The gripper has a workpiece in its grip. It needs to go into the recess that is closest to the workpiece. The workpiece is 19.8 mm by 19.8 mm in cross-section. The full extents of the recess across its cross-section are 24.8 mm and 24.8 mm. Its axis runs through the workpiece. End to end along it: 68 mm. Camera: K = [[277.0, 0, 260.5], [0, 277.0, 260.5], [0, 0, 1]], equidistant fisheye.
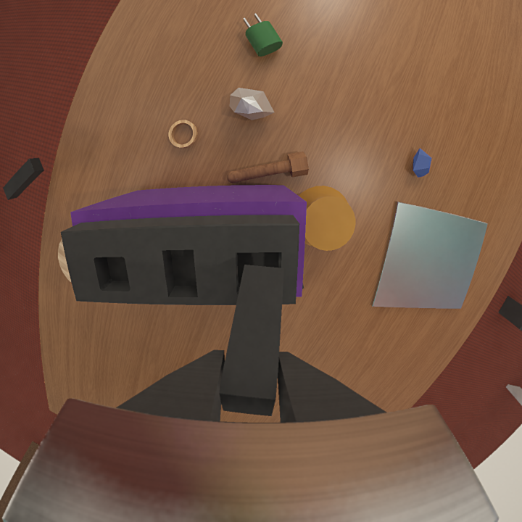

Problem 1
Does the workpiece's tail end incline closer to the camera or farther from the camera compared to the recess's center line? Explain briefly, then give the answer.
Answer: Leading end at (263, 280)
50 mm back along its center line: (252, 365)
If it were straight, that would be at (268, 336)
The difference has a component of 33.4 px farther from the camera
At about 2.0 px/mm, that's 33.4 / 2.0 = 16.7 mm
Its tail end leans asin(16.7 / 50) = 20° that way, so its leading end points closer to the camera
Answer: Farther
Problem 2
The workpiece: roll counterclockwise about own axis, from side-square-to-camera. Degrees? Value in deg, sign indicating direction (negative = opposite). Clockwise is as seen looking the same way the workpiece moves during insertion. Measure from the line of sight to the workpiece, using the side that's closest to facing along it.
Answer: 3
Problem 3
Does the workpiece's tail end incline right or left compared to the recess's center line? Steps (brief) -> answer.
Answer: Leading end at (263, 280)
50 mm back along its center line: (252, 365)
If it were straight, that would be at (268, 336)
The difference has a component of 19.4 px left
At about 2.62 px/mm, that's 19.4 / 2.62 = 7.4 mm
Its tail end leans asin(7.4 / 50) = 9° that way, so its leading end points right
Answer: Left
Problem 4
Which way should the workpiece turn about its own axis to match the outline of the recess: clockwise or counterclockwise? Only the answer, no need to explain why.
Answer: Counterclockwise
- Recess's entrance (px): (258, 273)
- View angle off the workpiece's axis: 45°
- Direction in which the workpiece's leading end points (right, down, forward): [0.09, -0.65, 0.76]
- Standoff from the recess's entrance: 8.4 mm
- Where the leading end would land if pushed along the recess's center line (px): (262, 274)
